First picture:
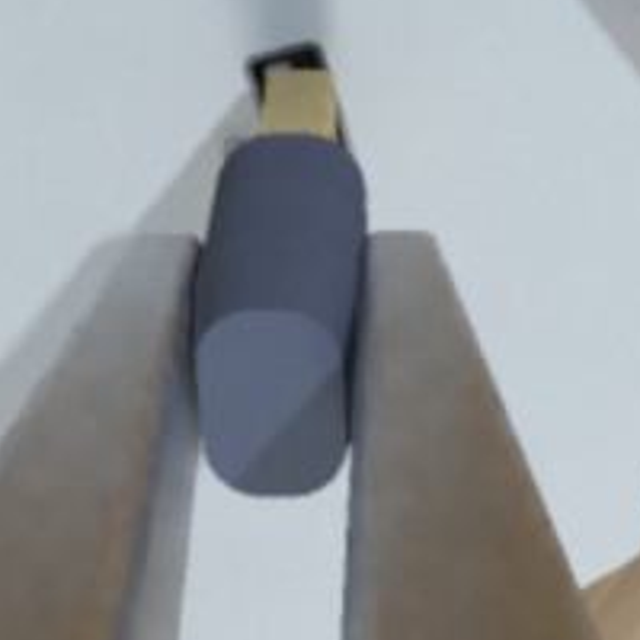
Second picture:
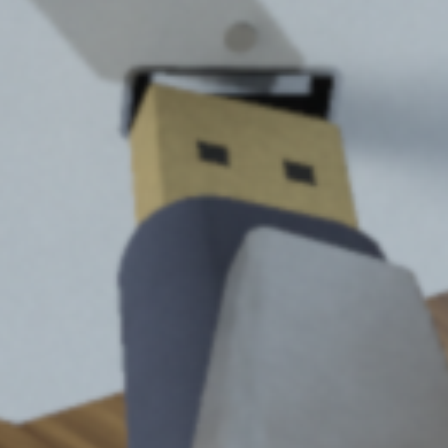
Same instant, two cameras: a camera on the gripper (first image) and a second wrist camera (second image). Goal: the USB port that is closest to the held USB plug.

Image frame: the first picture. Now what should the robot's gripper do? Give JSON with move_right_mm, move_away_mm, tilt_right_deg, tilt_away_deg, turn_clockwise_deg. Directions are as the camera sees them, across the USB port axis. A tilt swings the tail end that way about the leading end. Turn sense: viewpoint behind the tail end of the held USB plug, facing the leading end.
{"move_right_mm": 0.0, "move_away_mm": -0.1, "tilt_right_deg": 0, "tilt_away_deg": -2, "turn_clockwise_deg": -15}
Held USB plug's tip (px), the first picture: (305, 148)
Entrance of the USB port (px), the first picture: (307, 132)
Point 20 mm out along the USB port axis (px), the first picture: (287, 268)
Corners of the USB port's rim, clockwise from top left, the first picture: (247, 62), (314, 45), (364, 200), (299, 216)
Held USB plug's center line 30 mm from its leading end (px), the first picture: (274, 384)
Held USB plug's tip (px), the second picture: (234, 129)
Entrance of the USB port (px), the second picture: (231, 103)
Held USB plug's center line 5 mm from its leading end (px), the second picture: (242, 184)
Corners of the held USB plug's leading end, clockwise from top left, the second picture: (152, 79), (341, 122), (314, 177), (127, 136)
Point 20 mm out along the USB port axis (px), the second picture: (272, 340)
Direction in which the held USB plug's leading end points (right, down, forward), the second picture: [-0.11, -0.54, 0.83]
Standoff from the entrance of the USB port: 0.24 cm
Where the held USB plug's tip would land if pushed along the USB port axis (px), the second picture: (230, 103)
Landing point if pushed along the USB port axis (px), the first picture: (307, 133)
